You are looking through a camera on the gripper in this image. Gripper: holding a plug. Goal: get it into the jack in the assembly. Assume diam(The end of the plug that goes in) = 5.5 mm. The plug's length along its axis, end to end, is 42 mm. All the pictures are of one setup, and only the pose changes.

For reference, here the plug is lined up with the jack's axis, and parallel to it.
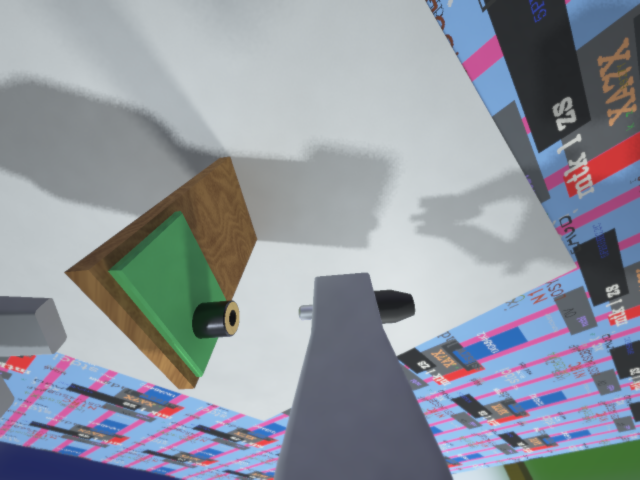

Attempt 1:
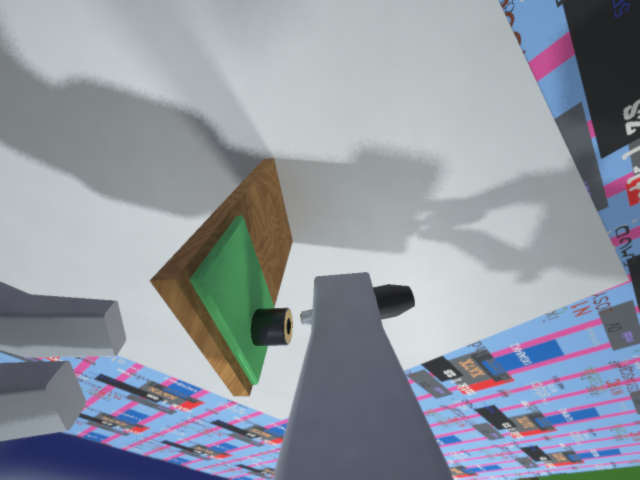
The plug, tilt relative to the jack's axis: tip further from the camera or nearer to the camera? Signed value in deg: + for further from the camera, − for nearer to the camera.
-2
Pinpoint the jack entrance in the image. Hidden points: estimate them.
[288, 326]

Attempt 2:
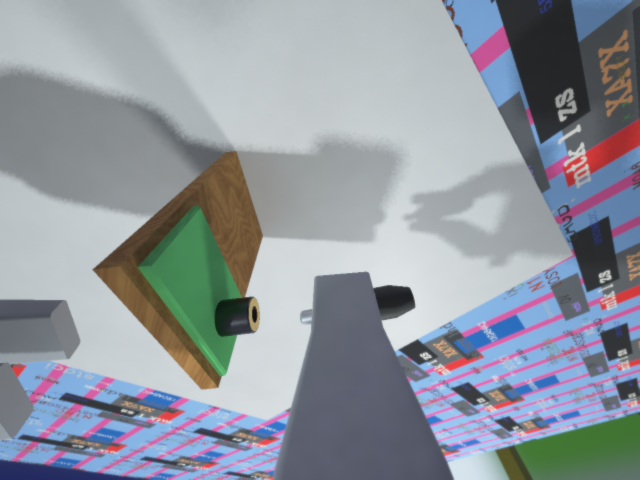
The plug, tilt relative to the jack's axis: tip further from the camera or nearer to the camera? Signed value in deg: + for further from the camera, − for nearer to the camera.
5
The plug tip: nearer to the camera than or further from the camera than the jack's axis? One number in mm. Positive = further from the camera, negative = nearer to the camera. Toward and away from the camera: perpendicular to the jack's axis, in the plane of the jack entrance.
2.5
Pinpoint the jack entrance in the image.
[254, 314]

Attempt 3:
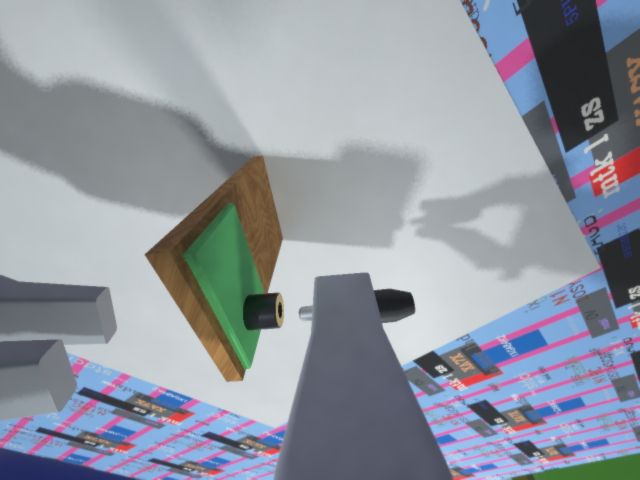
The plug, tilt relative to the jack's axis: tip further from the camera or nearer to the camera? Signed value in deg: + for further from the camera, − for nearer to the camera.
2
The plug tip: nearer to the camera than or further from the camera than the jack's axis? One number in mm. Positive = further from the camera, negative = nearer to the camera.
-0.5
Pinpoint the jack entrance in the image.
[280, 309]
